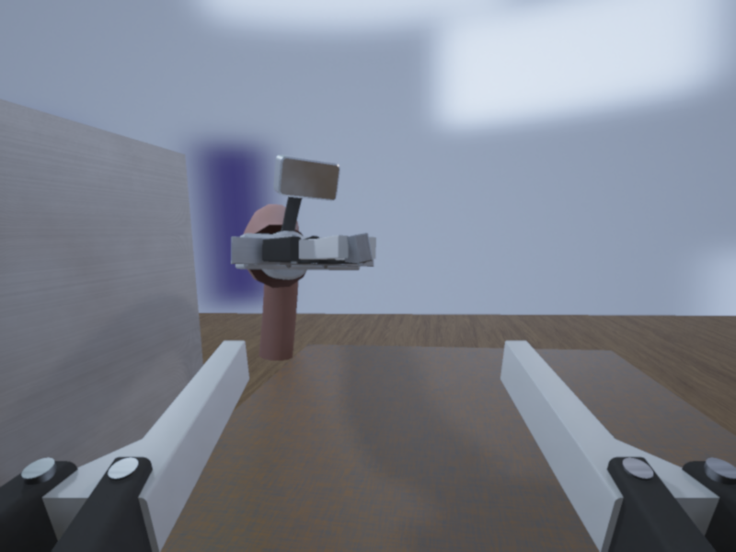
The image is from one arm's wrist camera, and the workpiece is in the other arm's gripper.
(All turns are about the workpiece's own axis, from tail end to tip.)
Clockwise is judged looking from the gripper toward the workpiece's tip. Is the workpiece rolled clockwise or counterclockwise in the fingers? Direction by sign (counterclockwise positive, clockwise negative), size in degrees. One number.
-13
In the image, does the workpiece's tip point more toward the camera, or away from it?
Toward
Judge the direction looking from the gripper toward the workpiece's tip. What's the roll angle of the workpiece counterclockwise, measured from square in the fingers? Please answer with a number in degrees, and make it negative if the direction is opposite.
-13
